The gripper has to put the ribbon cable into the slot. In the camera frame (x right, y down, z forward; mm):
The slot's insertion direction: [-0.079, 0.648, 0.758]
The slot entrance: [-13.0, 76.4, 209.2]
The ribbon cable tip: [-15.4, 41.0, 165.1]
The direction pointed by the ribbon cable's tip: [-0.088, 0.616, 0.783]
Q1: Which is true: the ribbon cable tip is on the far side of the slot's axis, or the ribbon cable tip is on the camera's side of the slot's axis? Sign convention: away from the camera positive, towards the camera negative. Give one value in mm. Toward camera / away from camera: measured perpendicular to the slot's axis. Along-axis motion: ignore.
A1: -1.7
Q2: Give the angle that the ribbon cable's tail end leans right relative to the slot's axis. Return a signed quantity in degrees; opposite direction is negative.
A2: 1
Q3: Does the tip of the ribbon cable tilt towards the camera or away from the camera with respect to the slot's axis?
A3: Away
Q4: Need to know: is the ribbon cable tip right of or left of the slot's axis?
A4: Left
